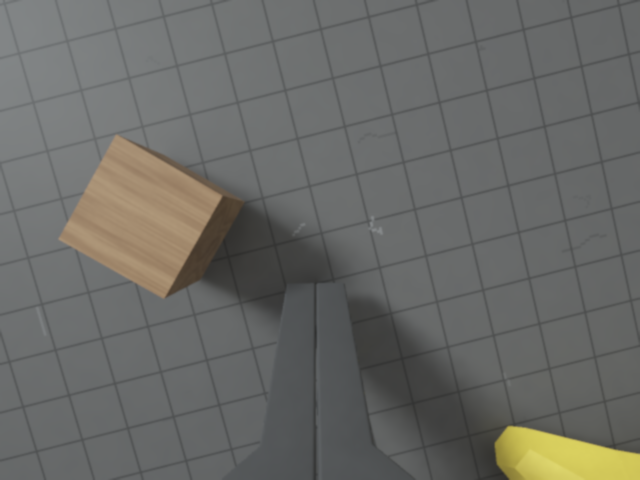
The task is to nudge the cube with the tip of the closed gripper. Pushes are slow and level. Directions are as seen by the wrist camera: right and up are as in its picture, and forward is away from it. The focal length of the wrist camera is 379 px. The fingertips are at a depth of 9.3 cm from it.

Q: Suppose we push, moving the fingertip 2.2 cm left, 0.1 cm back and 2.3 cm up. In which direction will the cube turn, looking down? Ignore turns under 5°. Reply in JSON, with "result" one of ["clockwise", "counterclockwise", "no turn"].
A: {"result": "counterclockwise"}
